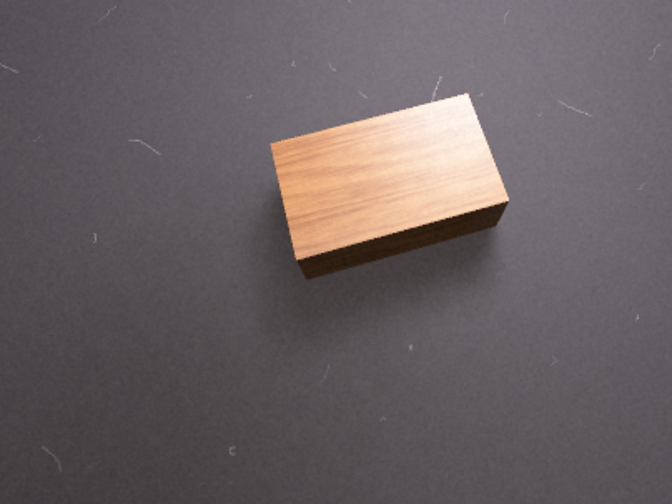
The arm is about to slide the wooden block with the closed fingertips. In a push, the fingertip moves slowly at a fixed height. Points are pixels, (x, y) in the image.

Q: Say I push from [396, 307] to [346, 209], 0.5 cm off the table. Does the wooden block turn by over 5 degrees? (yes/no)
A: yes
